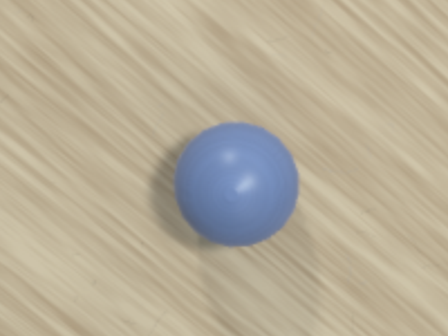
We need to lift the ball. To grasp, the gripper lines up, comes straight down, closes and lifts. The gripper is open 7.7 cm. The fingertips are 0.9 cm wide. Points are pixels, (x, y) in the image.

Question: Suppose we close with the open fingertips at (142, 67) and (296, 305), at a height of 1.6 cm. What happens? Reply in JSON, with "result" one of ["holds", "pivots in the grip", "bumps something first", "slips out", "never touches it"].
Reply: {"result": "holds"}
